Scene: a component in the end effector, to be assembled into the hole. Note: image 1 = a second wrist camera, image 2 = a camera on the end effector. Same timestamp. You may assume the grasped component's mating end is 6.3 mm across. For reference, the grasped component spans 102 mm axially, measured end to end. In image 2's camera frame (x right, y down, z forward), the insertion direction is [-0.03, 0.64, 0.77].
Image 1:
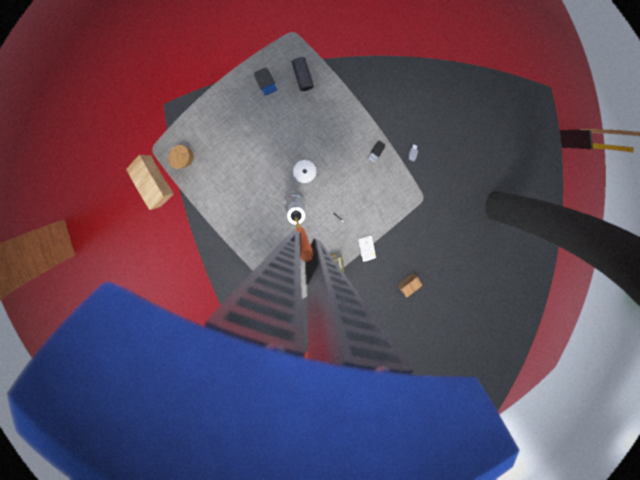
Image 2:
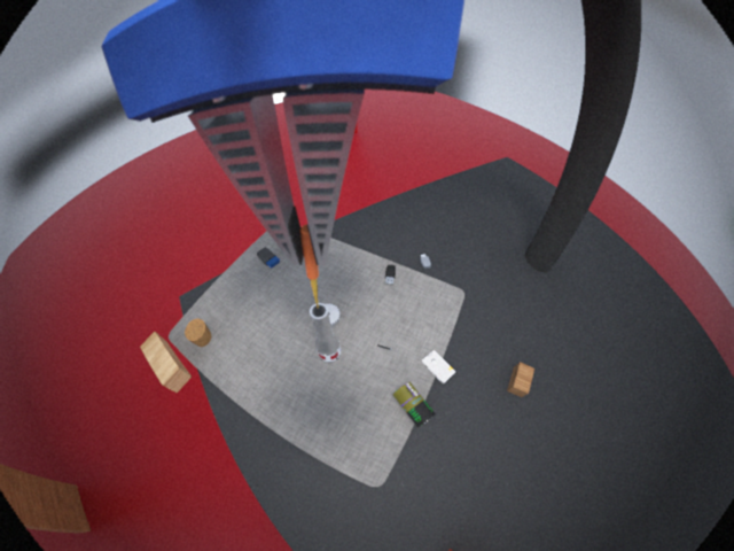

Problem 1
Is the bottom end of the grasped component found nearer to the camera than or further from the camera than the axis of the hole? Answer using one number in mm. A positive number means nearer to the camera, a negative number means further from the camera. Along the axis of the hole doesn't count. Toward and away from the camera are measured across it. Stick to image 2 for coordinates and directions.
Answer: +0.5
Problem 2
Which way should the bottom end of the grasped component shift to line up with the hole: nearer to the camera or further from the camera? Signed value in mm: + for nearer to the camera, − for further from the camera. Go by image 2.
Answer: -0.5
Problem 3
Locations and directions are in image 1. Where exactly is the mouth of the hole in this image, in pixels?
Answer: x=296, y=215
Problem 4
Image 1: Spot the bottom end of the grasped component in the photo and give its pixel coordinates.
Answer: x=296, y=217
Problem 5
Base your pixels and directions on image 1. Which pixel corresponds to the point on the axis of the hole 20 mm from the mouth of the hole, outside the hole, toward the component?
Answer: x=296, y=219
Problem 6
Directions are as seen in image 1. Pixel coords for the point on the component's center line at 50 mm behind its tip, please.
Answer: x=299, y=231
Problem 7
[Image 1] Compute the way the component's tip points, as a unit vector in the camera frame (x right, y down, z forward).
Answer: [-0.17, -0.33, 0.93]
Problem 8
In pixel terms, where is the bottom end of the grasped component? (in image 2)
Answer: x=317, y=307
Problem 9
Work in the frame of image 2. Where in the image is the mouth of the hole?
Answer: x=318, y=310
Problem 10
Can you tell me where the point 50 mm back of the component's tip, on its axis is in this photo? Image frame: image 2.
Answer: x=313, y=276
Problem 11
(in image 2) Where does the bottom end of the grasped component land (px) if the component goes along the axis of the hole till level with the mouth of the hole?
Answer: x=318, y=311
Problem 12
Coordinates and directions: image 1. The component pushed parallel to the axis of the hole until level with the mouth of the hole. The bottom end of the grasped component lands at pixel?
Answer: x=295, y=216
